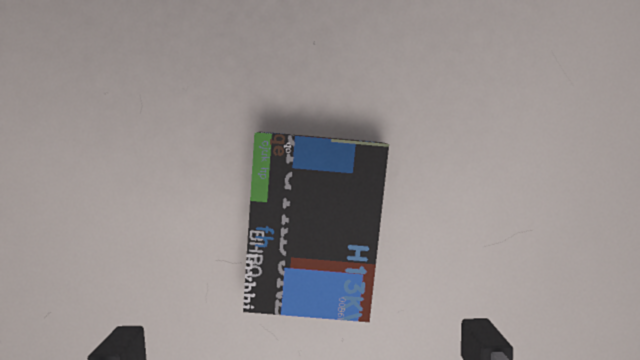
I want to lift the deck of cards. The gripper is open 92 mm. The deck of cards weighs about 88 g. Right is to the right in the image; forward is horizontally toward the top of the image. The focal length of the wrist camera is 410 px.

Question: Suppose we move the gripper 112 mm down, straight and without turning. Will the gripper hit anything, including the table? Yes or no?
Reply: Yes

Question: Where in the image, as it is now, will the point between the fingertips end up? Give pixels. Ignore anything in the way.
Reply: (310, 236)

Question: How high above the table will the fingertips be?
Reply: -8 mm

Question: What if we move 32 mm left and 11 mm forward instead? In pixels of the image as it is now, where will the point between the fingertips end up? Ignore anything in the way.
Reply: (191, 303)
